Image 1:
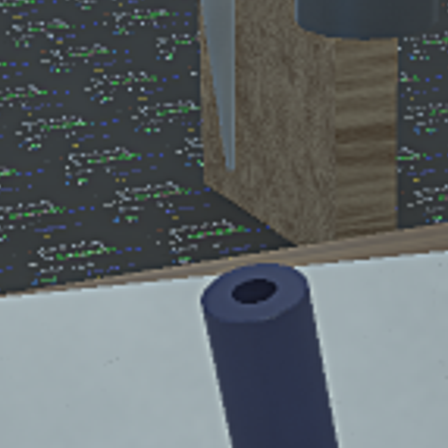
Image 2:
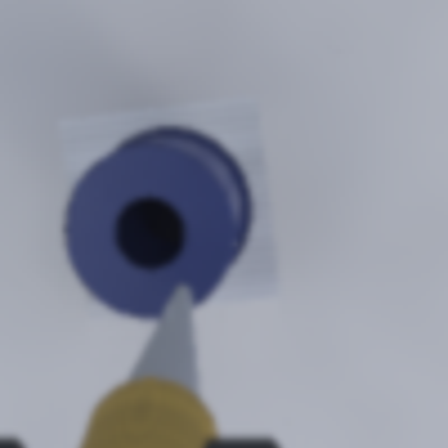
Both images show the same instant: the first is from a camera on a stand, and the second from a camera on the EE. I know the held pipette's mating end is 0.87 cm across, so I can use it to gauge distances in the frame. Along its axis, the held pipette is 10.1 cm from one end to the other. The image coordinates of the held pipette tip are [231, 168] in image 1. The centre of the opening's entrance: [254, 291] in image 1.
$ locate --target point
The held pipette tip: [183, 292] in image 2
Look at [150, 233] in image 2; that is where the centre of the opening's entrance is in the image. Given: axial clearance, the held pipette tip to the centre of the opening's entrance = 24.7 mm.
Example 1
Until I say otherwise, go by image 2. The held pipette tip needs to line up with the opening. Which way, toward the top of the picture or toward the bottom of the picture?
Up
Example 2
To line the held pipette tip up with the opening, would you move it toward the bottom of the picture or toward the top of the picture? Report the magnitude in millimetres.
Up, 5.0 mm
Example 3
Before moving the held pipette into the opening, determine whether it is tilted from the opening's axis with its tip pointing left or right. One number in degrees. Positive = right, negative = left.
0
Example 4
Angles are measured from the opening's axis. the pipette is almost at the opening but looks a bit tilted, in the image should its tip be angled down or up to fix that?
its tip should be angled down.
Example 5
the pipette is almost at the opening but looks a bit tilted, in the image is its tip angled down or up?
its tip is angled up.
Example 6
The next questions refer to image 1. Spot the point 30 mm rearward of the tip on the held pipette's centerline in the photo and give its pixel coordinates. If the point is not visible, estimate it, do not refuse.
[219, 26]
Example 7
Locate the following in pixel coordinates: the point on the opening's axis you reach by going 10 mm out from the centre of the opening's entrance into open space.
[245, 249]
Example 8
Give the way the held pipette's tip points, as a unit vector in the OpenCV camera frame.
[0.04, 0.83, 0.56]
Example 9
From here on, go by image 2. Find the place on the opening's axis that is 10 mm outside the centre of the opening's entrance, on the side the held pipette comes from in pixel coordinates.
[144, 239]
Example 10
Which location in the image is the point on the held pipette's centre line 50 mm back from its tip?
[153, 438]
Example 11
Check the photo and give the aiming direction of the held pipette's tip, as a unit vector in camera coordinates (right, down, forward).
[0.00, -0.43, 0.90]
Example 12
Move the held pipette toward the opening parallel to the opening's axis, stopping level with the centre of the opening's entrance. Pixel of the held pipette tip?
[192, 272]
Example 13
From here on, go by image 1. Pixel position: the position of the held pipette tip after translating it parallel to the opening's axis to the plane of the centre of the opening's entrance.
[251, 273]
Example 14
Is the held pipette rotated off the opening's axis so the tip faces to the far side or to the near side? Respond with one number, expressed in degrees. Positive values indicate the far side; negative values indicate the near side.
-5
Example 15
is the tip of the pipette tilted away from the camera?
no
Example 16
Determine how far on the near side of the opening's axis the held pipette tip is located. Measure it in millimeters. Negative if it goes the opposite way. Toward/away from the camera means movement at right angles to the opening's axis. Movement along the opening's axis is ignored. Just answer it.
-7.4
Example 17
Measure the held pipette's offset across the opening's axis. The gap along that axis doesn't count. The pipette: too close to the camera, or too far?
Too far
